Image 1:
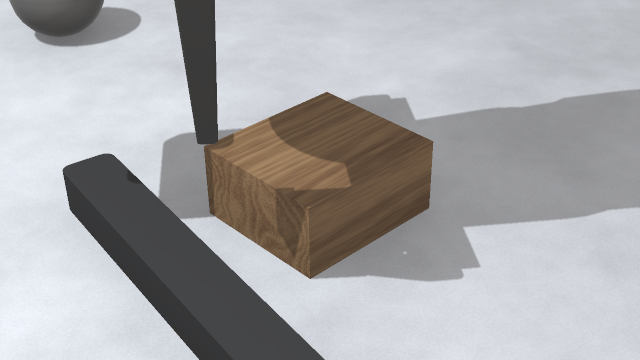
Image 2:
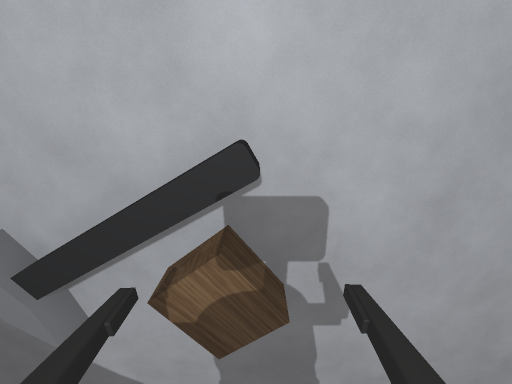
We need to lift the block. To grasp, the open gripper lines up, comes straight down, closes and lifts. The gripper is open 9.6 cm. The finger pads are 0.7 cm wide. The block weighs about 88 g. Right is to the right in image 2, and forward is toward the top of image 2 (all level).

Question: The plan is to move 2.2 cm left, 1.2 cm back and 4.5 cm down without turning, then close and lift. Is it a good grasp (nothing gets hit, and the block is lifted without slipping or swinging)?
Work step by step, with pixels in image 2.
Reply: Open fingertips: (145, 252) and (282, 250)
Their height above the table: 1.3 cm
Way in: clear.
The fingers overlap it by 2.1 cm from their tips.
They meet a corner or a slope.
That's too steep for friction to hold.
Answer: No
